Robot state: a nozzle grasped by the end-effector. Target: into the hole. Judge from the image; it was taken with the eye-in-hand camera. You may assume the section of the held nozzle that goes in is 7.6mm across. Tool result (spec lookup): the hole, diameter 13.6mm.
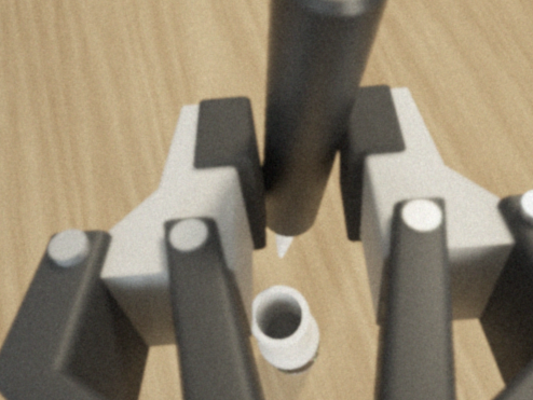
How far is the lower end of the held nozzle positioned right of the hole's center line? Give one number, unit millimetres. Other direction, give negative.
1
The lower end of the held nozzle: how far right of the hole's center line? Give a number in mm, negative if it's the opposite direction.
1
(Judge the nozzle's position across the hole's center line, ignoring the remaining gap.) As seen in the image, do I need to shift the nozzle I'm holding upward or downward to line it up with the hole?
downward
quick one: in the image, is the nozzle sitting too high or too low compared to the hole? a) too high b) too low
a
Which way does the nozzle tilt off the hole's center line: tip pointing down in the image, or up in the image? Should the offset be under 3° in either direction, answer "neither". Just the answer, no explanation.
neither
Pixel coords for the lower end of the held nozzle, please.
(281, 254)
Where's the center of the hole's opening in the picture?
(279, 315)
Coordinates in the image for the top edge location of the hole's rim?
(279, 291)
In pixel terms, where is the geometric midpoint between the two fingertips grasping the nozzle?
(298, 143)
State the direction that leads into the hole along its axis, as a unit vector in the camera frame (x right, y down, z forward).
[0.03, 0.40, 0.92]
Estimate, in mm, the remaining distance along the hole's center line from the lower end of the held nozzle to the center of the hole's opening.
Unclear when looking along the axis: about 0 to 10 mm. A look from the side would settle it.
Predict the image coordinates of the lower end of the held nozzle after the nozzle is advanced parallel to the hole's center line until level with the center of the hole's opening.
(282, 260)
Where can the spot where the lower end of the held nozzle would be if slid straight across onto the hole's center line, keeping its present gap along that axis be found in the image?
(277, 311)
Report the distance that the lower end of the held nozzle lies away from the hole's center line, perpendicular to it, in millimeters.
16
